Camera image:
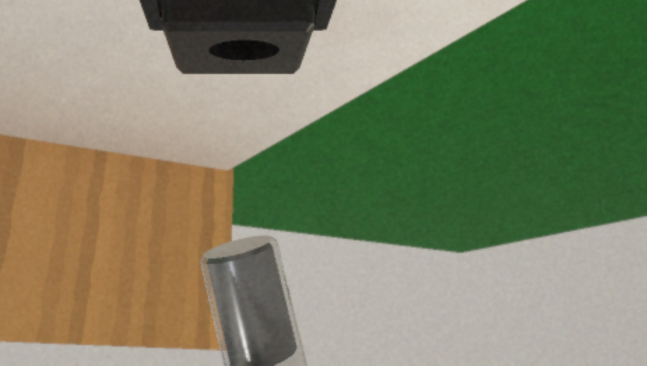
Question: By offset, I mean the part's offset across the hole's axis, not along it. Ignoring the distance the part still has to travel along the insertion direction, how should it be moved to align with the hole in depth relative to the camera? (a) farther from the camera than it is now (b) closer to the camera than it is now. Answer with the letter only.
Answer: a
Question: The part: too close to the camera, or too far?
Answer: Too close
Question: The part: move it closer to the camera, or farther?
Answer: Farther
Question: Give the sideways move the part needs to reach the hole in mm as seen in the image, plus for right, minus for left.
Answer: +2 mm
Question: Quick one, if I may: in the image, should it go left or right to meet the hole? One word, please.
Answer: right
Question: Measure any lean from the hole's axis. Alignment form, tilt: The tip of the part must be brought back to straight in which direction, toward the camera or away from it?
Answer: The tip must be brought back 10.9° away from the camera.
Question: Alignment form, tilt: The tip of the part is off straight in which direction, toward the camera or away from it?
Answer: The tip is off straight by 10.9° toward the camera.
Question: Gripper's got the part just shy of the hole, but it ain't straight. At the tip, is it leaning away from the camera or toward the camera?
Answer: Toward
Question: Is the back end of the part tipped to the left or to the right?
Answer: right
